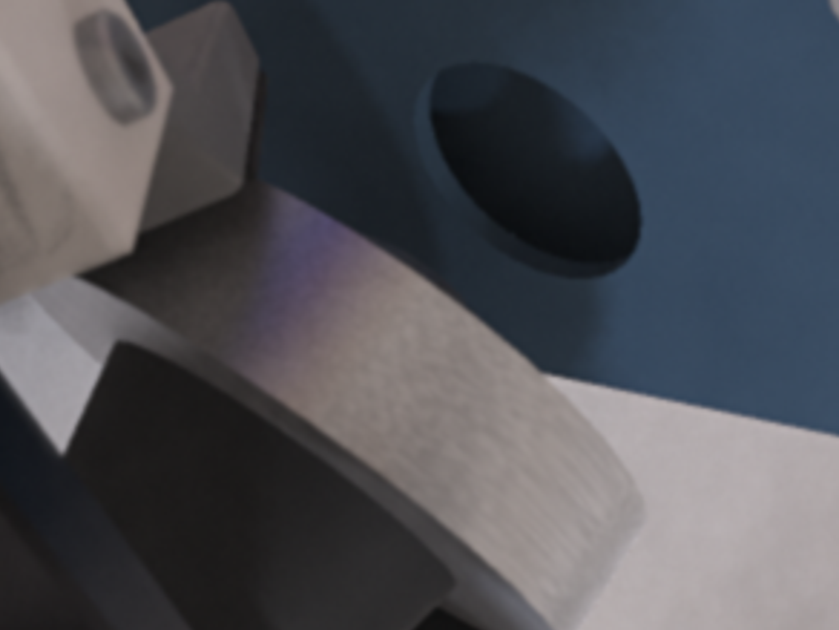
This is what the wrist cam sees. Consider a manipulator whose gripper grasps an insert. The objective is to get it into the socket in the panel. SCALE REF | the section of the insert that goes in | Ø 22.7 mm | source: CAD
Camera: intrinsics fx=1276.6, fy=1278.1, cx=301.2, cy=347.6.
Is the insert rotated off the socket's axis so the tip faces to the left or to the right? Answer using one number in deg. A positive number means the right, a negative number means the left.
-7

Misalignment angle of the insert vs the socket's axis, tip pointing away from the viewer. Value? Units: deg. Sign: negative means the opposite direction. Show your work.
If it were straight, the insert would be seen about 61° from end-on
It's seen about 73° from end-on
Its rear end leans 73 - 61 = 12° away from the viewer, so its tip points toward the viewer
Answer: -12

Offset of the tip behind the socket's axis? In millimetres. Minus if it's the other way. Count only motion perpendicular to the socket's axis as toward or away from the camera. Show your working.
Tip at (409, 286), socket at (522, 176)
Gap along the axis ≈ 8.0 mm
Pushed straight in, it lands at (460, 232)
Its miss has a component of 83.4 px away from the viewer
Scale that way ≈ 6.28 px/mm
Offset = 83.4 / 6.28 = 13.3 mm
Answer: 13.3

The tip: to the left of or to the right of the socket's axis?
Left
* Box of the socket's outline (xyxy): [415, 63, 641, 279]
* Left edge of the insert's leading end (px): (341, 237)
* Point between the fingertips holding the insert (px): (304, 385)
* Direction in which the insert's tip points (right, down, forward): [0.57, -0.79, 0.21]
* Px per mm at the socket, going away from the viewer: 7.0
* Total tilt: 14°
